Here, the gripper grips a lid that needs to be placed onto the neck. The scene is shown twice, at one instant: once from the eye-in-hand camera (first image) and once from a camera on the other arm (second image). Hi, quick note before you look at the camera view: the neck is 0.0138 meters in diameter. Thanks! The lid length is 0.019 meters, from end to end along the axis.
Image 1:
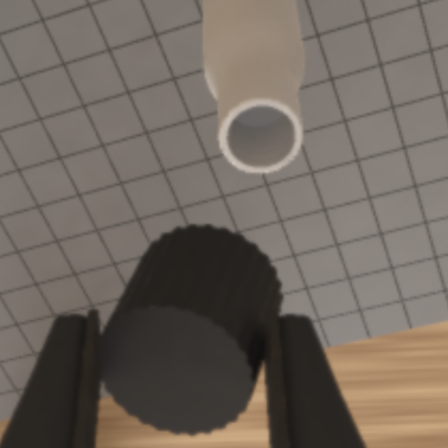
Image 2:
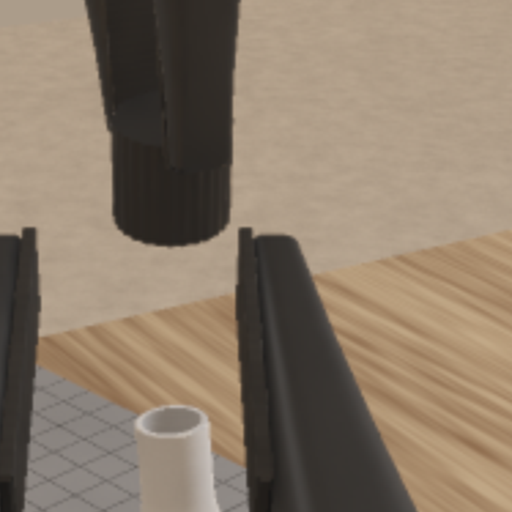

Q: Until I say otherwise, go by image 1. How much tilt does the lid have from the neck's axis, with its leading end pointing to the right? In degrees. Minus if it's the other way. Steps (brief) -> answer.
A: Leading end at x=209, y=288
10 mm back along its center line: x=191, y=331
If it were straight, that would be at x=210, y=333
The difference has a component of 19.2 px to the left
At about 7.79 px/mm, that's 19.2 / 7.79 = 2.5 mm
Its tail end leans asin(2.5 / 10) = 14° that way, so its leading end points to the right
Answer: 14
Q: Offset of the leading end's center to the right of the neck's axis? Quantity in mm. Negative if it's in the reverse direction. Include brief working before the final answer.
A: Leading end at x=209, y=288, neck at x=261, y=137
Gap along the axis ≈ 42.4 mm
Pushed straight on, it lands at x=206, y=135
Its miss has a component of 54.3 px to the left
Scale that way ≈ 6.14 px/mm
Offset = 54.3 / 6.14 = 8.8 mm
Answer: -8.8
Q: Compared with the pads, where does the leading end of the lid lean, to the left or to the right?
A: right
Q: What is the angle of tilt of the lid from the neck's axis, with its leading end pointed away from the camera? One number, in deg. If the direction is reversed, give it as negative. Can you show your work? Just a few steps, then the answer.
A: Leading end at x=209, y=288
10 mm back along its center line: x=191, y=331
If it were straight, that would be at x=210, y=333
The difference has a component of 2.2 px nearer to the camera
At about 6.16 px/mm, that's 2.2 / 6.16 = 0.4 mm
Its tail end leans asin(0.4 / 10) = 2° that way, so its leading end points further from the camera
Answer: 2
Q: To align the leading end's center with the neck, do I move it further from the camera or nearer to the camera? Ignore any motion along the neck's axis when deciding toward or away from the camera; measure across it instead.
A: further
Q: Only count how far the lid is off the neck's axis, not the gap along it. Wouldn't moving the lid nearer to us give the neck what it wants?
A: No
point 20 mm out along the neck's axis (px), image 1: x=267, y=201
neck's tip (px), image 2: x=171, y=420
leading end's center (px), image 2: x=171, y=215
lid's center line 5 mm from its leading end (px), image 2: x=171, y=190
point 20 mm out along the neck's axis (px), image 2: x=162, y=321
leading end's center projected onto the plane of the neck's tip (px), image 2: x=189, y=439
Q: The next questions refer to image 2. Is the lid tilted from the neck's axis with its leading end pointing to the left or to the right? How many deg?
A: left, 4 deg
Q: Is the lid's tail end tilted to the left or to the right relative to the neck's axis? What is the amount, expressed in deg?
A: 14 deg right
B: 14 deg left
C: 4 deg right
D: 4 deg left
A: C
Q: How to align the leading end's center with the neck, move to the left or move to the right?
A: left
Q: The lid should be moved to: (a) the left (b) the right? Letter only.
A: a
